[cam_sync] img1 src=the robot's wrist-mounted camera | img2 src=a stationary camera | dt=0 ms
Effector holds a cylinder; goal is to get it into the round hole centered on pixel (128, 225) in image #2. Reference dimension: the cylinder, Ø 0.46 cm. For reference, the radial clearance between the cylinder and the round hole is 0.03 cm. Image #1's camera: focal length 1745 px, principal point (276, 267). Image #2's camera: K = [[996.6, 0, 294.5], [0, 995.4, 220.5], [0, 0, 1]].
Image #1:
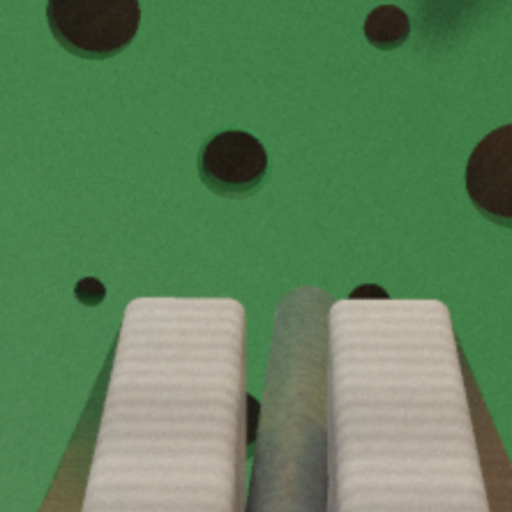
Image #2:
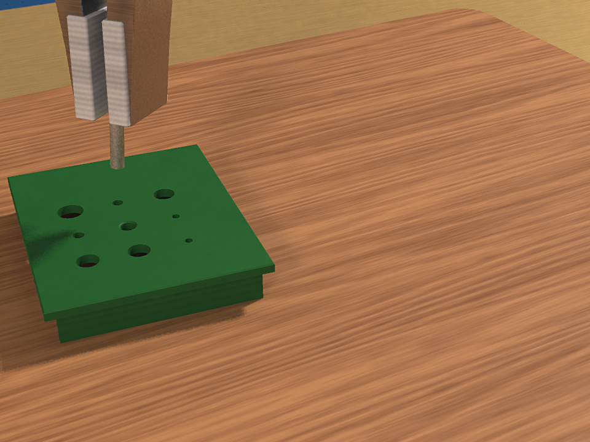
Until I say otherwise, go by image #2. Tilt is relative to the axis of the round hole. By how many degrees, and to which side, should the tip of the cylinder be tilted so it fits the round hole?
5° to the right
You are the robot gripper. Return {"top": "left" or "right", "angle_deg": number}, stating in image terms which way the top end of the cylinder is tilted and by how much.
{"top": "right", "angle_deg": 5}
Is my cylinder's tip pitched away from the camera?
No.
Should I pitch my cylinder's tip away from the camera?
Yes.
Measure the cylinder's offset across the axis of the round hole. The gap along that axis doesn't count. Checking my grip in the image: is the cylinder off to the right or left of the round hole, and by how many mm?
Left, 1 mm
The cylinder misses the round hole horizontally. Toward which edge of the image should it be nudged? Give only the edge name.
right
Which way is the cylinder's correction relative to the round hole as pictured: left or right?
Right
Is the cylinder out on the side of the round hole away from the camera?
Yes
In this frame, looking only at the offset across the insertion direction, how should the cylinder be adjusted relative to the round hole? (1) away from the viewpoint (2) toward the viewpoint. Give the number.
2
